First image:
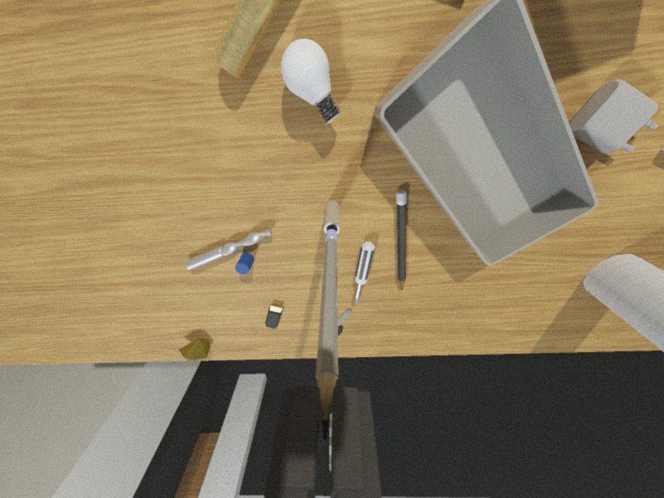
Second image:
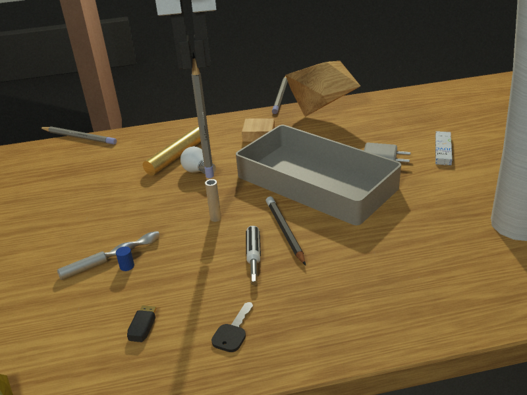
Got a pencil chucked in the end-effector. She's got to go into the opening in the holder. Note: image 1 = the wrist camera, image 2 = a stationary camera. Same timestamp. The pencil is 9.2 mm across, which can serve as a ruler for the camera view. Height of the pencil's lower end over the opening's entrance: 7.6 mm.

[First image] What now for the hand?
It's lined up and straight, so push it straight in.
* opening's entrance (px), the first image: (331, 229)
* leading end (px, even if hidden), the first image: (331, 233)
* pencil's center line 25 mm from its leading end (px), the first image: (330, 250)
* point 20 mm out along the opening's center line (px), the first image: (331, 241)
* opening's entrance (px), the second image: (210, 182)
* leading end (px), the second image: (209, 176)
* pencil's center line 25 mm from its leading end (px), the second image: (207, 157)
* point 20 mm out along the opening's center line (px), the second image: (208, 167)
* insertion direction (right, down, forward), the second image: [0.06, 0.82, 0.57]
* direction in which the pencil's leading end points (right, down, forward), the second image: [0.06, 0.82, 0.57]
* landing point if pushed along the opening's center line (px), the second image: (210, 182)
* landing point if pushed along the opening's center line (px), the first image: (331, 229)
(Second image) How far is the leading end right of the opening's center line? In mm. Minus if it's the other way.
-0.2
